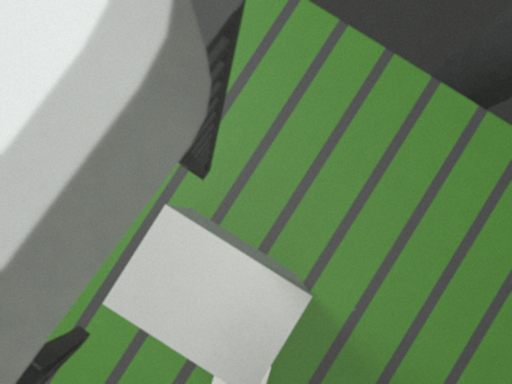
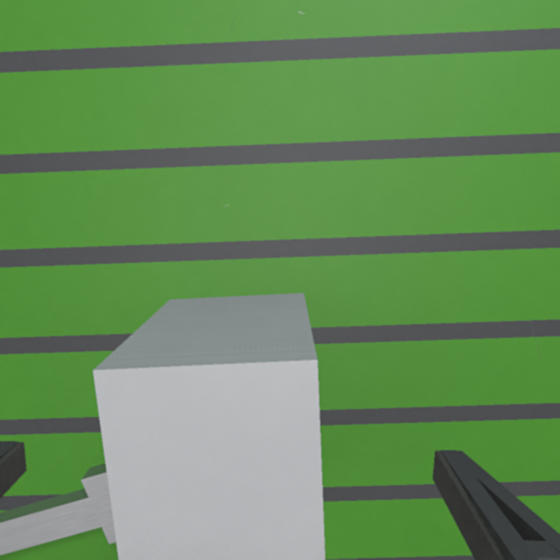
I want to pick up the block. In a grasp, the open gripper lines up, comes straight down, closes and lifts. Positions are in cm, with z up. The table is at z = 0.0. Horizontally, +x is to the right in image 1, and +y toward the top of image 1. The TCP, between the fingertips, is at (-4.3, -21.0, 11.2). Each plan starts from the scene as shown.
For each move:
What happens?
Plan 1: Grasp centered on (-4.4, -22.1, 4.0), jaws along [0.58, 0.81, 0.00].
It's held firmly, and lifts cleanly.
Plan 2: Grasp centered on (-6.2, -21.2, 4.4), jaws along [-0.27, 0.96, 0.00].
A finger hits the block on the way in.
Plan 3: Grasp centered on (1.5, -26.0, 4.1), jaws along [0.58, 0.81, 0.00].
It's held firmly, and lifts cleanly.
